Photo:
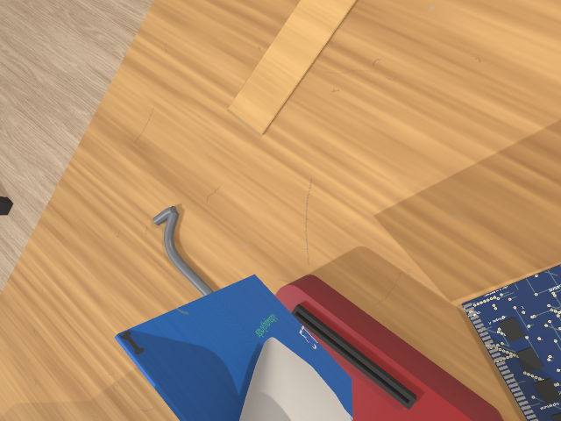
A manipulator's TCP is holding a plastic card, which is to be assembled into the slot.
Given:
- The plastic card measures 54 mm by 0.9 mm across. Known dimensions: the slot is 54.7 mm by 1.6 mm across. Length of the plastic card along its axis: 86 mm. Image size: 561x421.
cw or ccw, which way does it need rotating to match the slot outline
ccw
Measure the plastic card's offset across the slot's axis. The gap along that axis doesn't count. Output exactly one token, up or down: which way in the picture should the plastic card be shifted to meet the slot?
down
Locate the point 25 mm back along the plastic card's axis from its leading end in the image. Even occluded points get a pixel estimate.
x=290, y=344
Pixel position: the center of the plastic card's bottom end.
x=300, y=324
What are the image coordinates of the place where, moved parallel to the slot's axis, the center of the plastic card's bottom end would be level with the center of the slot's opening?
x=309, y=316
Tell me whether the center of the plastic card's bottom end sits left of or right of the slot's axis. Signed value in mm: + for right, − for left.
-16.8
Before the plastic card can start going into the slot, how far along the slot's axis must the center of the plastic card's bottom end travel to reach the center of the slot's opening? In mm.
13.2 mm
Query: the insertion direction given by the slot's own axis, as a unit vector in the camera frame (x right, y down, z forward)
[0.34, 0.05, 0.94]
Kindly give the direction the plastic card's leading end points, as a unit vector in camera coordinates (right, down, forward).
[0.20, 0.07, 0.98]
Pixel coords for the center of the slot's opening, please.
x=349, y=354
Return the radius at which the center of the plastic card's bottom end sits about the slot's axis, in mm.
21.8 mm
